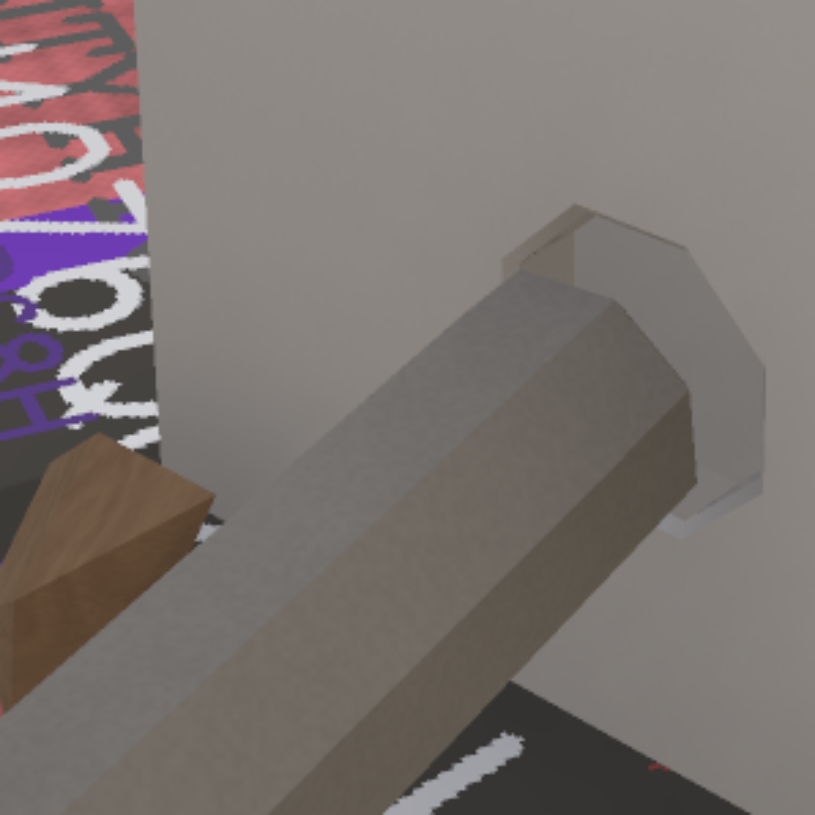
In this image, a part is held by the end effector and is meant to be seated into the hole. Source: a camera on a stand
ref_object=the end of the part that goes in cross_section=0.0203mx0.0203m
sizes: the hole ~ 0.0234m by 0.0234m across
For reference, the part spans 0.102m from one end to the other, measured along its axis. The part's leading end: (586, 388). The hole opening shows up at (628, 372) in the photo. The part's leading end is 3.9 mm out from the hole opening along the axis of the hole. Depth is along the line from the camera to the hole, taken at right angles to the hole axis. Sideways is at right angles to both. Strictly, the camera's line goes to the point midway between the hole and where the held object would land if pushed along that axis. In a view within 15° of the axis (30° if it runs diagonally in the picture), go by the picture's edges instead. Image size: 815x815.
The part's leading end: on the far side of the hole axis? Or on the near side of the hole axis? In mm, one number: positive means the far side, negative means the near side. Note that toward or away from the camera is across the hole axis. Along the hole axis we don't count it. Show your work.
Tip at (586, 388), hole at (628, 372)
Gap along the axis ≈ 3.9 mm
Pushed straight in, it lands at (618, 367)
Its miss has a component of 5.7 px to the far side
Scale that way ≈ 8.77 px/mm
Offset = 5.7 / 8.77 = 0.6 mm
So: 0.6

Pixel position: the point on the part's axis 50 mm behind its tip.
(153, 802)

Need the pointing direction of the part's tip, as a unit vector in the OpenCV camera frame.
[0.63, -0.38, 0.68]

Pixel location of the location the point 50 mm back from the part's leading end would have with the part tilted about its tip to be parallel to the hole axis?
(93, 699)

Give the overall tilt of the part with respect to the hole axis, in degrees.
9°
